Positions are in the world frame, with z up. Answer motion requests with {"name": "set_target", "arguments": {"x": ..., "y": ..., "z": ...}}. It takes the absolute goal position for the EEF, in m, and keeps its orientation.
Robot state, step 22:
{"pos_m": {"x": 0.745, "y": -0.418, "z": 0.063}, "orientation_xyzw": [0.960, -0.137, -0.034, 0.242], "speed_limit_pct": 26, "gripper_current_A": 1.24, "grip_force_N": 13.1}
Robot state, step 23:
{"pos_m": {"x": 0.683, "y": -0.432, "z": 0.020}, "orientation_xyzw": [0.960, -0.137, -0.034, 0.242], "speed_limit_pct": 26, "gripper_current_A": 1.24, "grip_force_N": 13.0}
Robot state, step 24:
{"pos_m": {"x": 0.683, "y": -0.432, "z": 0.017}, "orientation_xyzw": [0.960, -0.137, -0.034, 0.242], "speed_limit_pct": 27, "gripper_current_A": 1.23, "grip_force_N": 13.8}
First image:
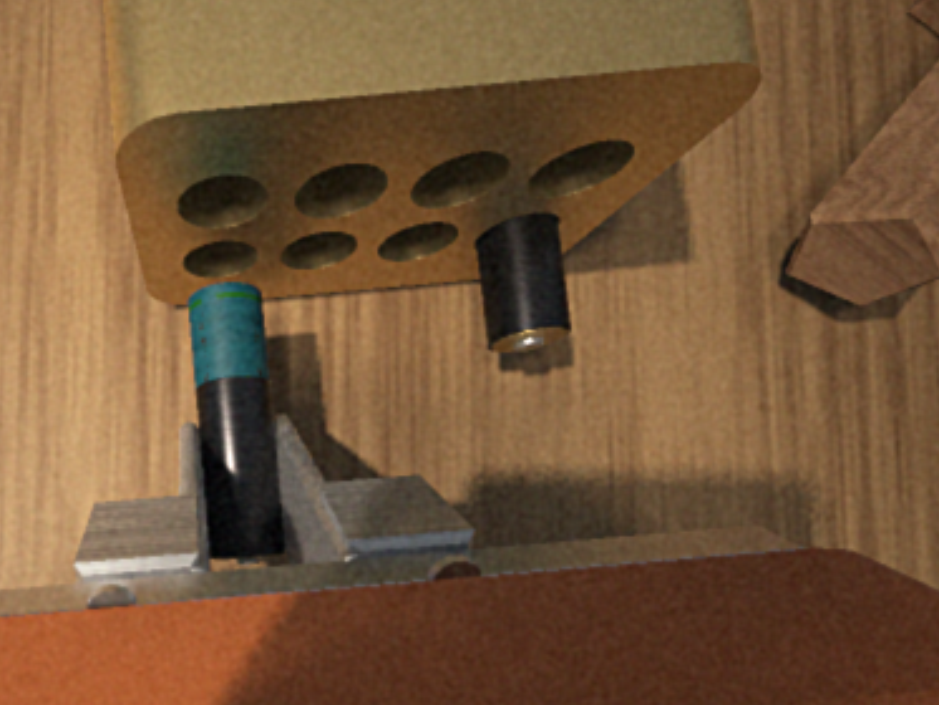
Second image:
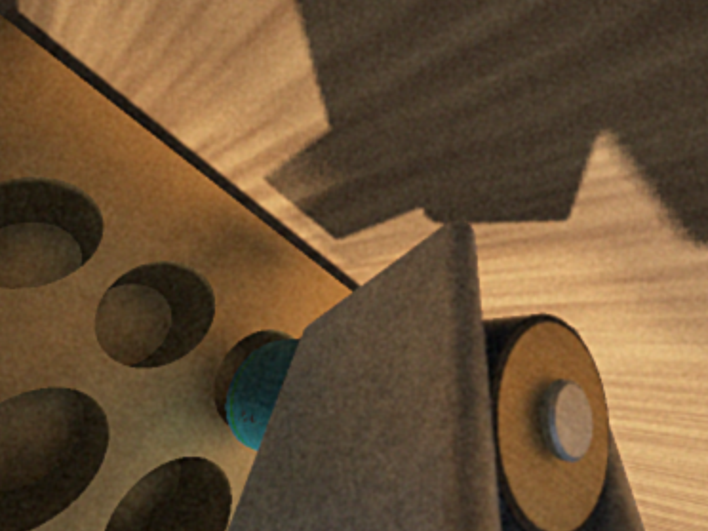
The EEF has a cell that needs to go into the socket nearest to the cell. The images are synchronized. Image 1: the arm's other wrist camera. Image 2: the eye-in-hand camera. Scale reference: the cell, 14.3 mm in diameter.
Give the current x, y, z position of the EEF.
{"x": 0.683, "y": -0.432, "z": 0.017}
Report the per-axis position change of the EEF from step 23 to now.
{"x": 0.000, "y": 0.000, "z": -0.003}
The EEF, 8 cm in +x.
{"name": "set_target", "arguments": {"x": 0.763, "y": -0.432, "z": 0.017}}
